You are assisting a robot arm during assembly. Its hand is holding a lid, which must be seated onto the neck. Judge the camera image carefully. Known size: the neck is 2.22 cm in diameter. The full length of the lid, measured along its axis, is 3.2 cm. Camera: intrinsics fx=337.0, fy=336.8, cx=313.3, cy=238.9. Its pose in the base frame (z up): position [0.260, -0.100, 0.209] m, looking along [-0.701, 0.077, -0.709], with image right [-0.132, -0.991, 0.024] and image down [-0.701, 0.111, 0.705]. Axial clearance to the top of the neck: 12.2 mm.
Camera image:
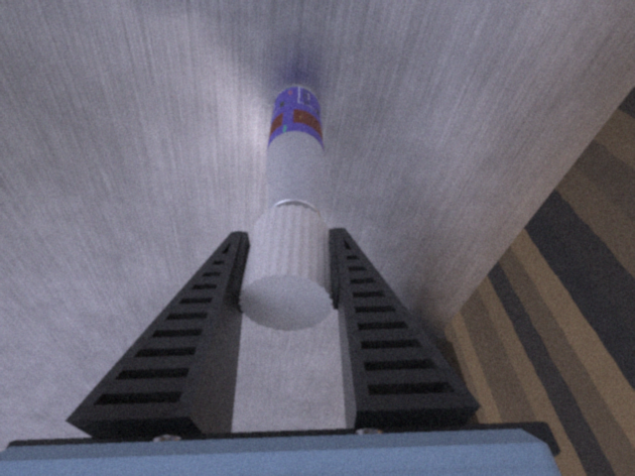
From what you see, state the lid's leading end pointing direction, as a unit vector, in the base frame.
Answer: [-0.05, -0.02, -1.00]

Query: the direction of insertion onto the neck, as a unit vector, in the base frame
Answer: [0.00, 0.00, -1.00]

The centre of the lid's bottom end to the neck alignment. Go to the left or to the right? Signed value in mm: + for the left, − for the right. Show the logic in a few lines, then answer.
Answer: Leading end at x=291, y=235, neck at x=293, y=221
Gap along the axis ≈ 12.2 mm
Pushed straight on, it lands at x=292, y=213
Its miss has a component of 1.5 px to the left
Scale that way ≈ 2.5 px/mm
Offset = 1.5 / 2.5 = 0.6 mm
Answer: -0.6

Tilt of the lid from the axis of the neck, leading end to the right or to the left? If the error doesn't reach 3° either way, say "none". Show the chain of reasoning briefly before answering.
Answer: Leading end at x=291, y=235
30 mm back along its center line: x=286, y=300
If it were straight, that would be at x=289, y=302
The difference has a component of 3.3 px to the left
At about 3.28 px/mm, that's 3.3 / 3.28 = 1.0 mm
Its rear end leans asin(1.0 / 30) = 2° that way, so its leading end points to the right
Answer: none

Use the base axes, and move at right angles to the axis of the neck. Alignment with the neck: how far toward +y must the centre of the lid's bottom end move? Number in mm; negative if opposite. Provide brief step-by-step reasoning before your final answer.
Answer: Move to the right ≈ 0.6 mm, along [-0.20, -0.98, 0.00]
Move further from the camera ≈ 4.1 mm, along [-0.98, 0.20, 0.00]
y: 0.6 × -0.98 + 4.1 × 0.2 = 0.2 mm
Answer: 0.2

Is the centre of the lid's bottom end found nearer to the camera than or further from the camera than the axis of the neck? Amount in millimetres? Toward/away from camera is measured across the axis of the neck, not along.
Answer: 4.1 mm nearer

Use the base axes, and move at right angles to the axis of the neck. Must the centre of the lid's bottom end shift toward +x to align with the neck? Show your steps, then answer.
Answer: Move to the right ≈ 0.6 mm, along [-0.20, -0.98, 0.00]
Move further from the camera ≈ 4.1 mm, along [-0.98, 0.20, 0.00]
x: 0.6 × -0.2 + 4.1 × -0.98 = -4.1 mm
Answer: No

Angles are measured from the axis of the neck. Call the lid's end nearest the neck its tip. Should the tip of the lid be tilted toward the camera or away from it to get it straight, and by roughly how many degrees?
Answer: Toward the camera, 3°
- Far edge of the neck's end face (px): x=293, y=240
